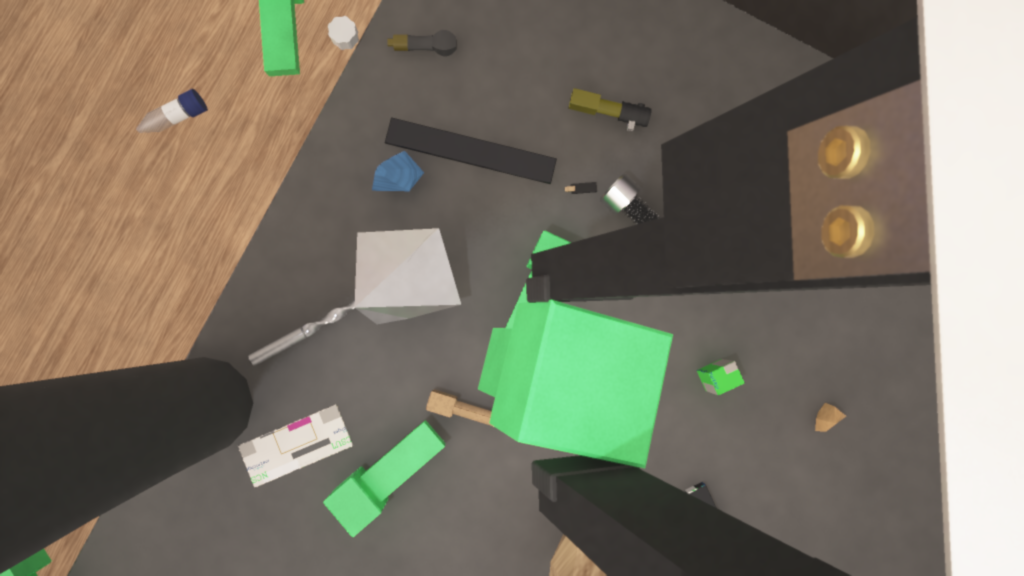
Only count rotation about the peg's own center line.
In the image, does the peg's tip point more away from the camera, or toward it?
away
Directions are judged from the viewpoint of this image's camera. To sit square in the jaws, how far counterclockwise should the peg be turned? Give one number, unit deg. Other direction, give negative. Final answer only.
17
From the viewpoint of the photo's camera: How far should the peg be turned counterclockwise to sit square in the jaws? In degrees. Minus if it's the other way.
17
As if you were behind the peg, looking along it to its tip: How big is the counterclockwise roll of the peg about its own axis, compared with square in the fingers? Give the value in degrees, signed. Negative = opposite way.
-17
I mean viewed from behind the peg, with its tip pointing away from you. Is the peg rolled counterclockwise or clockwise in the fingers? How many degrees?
clockwise, 17°
